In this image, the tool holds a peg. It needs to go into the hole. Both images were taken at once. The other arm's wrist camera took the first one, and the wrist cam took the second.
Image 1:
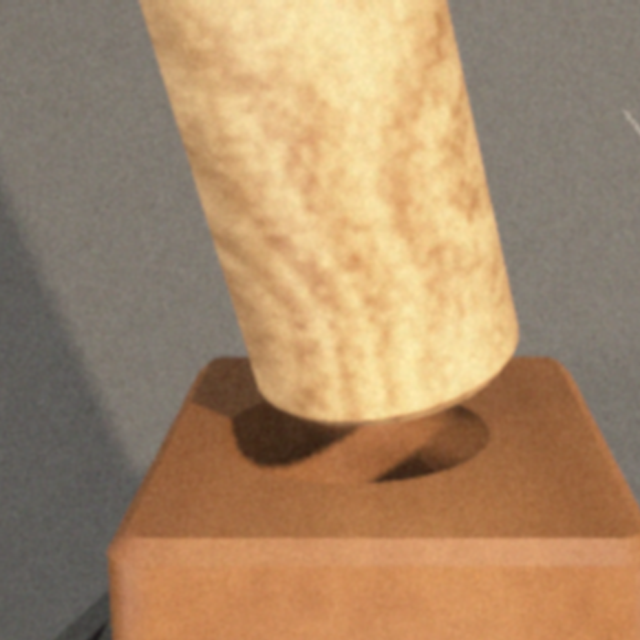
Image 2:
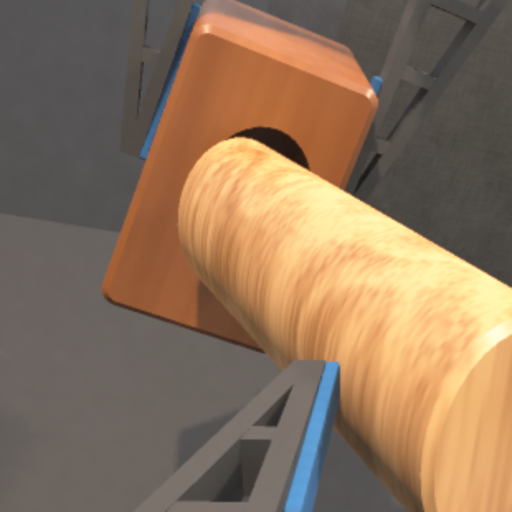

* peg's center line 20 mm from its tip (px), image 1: [334, 161]
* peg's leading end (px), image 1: [387, 360]
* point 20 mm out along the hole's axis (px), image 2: [251, 225]
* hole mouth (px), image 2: [251, 200]
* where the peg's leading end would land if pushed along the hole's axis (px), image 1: [387, 423]

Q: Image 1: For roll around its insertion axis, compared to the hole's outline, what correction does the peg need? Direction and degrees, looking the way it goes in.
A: Clockwise 14°

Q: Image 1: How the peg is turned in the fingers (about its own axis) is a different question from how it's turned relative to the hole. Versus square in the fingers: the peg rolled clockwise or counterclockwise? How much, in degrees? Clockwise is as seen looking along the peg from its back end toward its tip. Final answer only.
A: 9° clockwise

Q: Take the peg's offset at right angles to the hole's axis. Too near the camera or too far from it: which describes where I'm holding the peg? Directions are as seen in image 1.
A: Too far from it.

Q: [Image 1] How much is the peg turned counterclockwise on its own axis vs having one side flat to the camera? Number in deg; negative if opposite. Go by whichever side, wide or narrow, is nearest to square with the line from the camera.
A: 9
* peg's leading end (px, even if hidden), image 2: [234, 214]
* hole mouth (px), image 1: [355, 430]
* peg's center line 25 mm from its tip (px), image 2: [266, 241]
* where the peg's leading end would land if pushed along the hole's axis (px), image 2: [234, 206]

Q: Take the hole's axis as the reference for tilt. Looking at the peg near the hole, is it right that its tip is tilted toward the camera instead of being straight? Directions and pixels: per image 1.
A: No

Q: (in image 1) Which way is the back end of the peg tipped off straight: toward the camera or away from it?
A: The back end is tipped toward the camera.
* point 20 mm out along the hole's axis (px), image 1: [354, 222]
